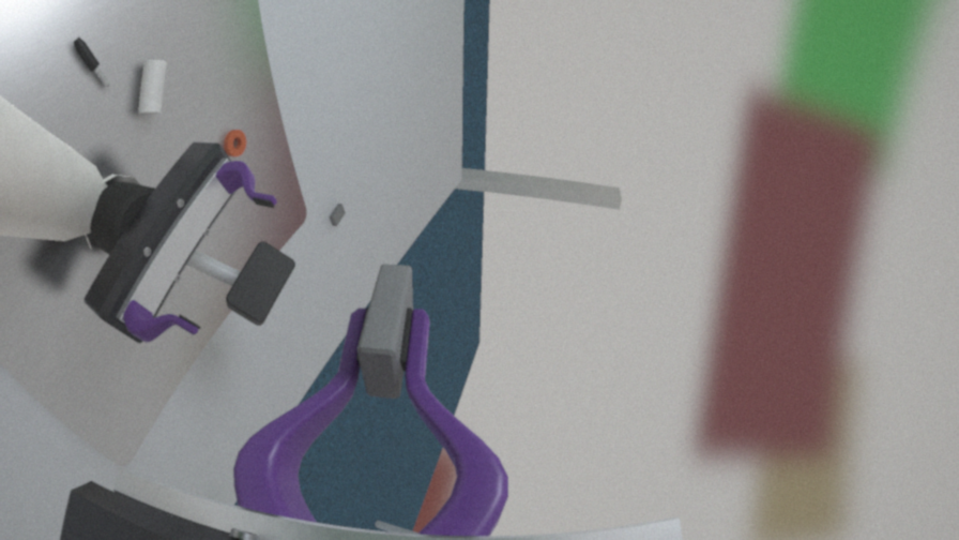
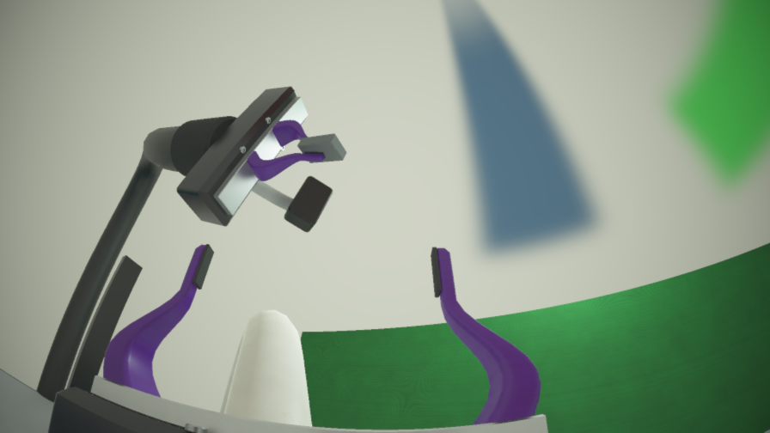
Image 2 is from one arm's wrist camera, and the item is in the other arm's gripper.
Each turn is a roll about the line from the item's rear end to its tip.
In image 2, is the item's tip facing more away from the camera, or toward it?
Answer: toward

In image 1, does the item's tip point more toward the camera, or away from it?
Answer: away

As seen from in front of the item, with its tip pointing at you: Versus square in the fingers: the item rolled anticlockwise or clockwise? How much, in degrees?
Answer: anticlockwise, 5.0 degrees

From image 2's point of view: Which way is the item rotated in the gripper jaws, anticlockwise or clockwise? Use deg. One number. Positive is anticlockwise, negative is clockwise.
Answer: 5.0
